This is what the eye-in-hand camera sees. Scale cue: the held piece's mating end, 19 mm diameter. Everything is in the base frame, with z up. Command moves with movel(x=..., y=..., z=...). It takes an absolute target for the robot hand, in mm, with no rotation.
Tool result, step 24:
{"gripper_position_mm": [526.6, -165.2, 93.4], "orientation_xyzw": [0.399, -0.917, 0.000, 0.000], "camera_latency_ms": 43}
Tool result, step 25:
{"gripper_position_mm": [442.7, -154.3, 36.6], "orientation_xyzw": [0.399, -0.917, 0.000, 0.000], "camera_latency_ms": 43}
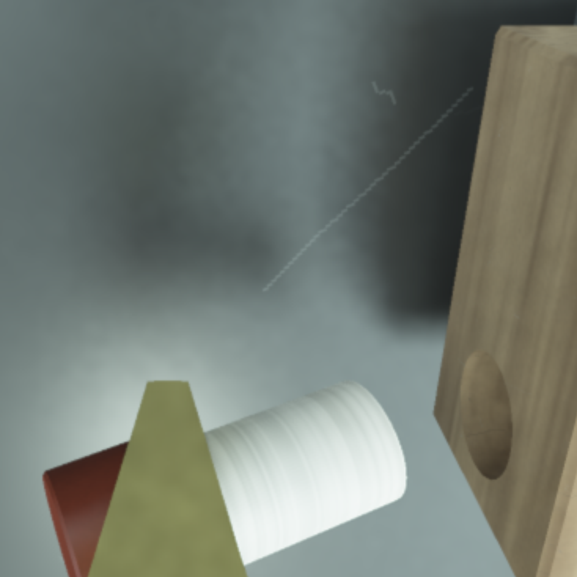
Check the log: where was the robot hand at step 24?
[526.6, -165.2, 93.4]
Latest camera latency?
43 ms
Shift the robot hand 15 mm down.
movel(x=442.7, y=-154.3, z=21.6)
